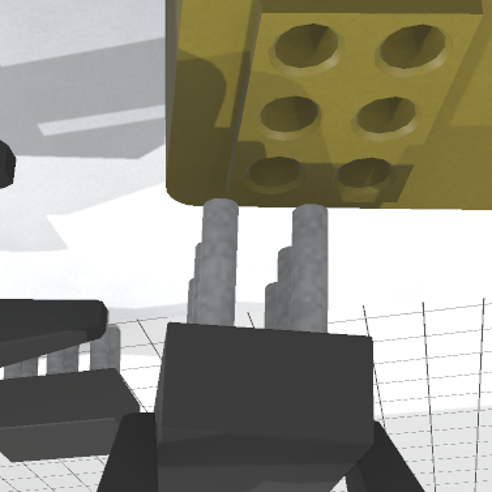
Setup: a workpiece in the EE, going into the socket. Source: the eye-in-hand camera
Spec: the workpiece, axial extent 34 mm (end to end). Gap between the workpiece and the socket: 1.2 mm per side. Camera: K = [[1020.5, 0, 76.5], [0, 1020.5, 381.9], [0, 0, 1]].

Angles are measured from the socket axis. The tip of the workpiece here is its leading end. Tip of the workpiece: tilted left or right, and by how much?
Right by 4°

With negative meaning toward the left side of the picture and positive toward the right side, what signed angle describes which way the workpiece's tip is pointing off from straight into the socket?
+4°

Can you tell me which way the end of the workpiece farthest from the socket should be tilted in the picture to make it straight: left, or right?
Right

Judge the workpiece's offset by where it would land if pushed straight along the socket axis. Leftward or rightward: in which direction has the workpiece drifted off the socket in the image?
Leftward

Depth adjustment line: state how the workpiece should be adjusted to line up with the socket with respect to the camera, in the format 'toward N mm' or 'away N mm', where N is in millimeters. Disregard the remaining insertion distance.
toward 23.5 mm

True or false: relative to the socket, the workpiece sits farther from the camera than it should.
True

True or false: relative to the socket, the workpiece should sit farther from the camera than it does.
False

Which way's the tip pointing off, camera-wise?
Toward the camera.

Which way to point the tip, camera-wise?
Away from the camera.

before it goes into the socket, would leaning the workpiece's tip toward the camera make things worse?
yes
